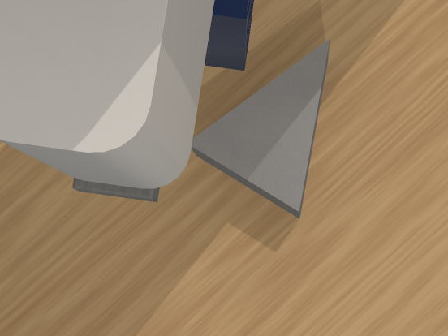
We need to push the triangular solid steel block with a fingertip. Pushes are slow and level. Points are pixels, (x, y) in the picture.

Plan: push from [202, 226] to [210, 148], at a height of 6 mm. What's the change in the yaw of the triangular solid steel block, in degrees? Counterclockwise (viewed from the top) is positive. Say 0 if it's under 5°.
-27
